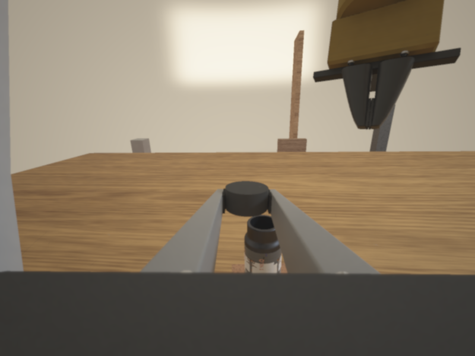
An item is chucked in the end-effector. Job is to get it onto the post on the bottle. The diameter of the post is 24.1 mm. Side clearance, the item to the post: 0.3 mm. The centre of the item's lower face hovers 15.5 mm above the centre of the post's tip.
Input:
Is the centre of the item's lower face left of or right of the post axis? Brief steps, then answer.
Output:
Bottom at (246, 207), post at (263, 222)
Gap along the axis ≈ 15.5 mm
Pushed straight on, it lands at (246, 227)
Its miss has a component of 16.6 px left
Scale that way ≈ 1.38 px/mm
Offset = 16.6 / 1.38 = 12.0 mm
Final answer: Left
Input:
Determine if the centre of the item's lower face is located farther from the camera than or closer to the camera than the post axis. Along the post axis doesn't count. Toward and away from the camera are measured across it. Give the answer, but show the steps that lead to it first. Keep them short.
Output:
Bottom at (246, 207), post at (263, 222)
Gap along the axis ≈ 15.5 mm
Pushed straight on, it lands at (246, 227)
Its miss has a component of 5.3 px closer to the camera
Scale that way ≈ 0.73 px/mm
Offset = 5.3 / 0.73 = 7.3 mm
Final answer: Closer
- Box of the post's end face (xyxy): [247, 214, 279, 231]
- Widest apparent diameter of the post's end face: 32 px
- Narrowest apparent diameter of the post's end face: 16 px
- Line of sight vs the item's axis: 66°
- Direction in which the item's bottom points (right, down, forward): [-0.01, 0.96, 0.27]
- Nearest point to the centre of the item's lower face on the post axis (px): (263, 203)
